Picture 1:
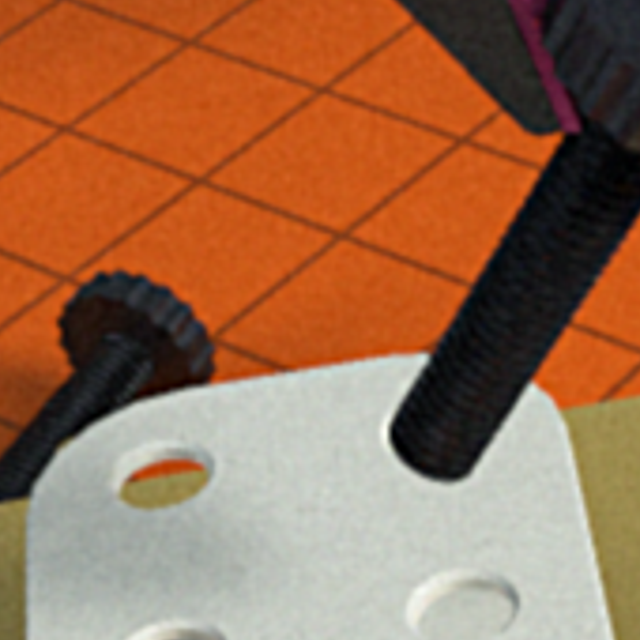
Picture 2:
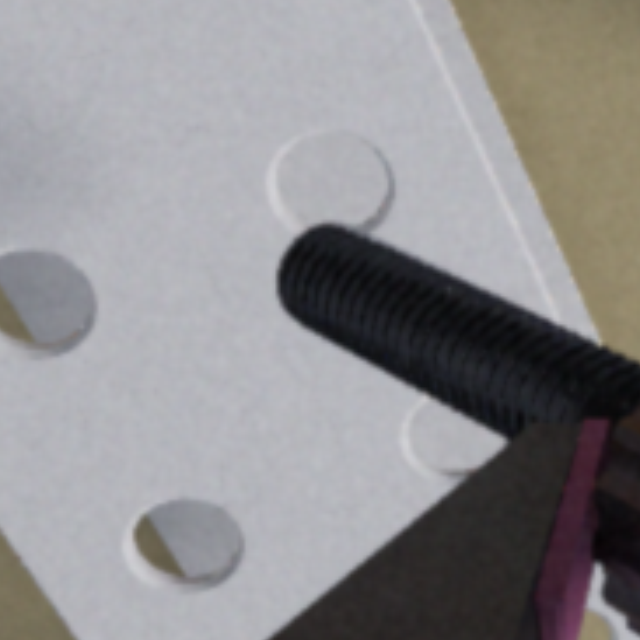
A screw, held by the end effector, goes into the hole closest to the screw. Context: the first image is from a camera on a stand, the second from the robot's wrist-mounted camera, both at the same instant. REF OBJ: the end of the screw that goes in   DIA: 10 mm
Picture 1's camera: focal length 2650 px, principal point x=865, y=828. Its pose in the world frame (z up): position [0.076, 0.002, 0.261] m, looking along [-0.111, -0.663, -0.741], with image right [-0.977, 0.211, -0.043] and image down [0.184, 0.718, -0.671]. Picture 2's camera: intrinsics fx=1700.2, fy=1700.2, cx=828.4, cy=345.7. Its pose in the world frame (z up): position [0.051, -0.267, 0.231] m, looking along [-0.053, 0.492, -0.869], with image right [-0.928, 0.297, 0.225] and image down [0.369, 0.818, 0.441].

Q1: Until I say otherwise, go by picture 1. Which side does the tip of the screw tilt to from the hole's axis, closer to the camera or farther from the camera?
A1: farther
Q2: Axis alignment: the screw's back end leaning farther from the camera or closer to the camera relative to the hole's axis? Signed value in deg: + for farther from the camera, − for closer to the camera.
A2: -12
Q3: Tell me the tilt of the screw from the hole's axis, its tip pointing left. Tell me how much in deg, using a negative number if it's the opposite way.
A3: +31
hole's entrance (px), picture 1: x=462, y=607
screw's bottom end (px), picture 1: x=430, y=448
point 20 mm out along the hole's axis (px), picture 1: x=432, y=463
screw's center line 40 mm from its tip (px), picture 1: x=606, y=168
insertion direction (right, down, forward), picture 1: [0.04, 0.67, 0.74]
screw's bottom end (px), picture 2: x=323, y=274
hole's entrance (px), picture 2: x=331, y=187
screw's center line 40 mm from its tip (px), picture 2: x=621, y=426
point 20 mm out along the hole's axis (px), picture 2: x=324, y=268
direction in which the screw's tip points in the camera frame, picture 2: [-0.72, -0.30, 0.62]
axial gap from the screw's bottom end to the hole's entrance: 21.8 mm
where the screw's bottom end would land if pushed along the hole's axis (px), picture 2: x=331, y=184
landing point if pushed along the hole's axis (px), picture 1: x=463, y=605
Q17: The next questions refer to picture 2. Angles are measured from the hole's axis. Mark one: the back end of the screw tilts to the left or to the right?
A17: right
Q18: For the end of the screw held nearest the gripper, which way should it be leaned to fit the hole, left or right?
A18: left
